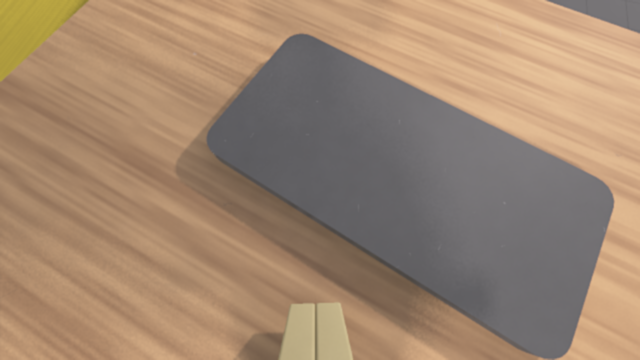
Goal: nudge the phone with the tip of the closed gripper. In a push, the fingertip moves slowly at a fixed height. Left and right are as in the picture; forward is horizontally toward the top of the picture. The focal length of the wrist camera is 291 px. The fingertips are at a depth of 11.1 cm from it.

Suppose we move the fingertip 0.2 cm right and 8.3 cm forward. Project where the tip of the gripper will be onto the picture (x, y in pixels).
(321, 125)

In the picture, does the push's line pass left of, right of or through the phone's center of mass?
Left of it

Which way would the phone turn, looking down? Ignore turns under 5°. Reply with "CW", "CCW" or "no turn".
CW

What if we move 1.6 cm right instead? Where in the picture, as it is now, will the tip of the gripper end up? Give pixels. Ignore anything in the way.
(356, 318)

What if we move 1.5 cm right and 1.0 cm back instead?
(356, 349)
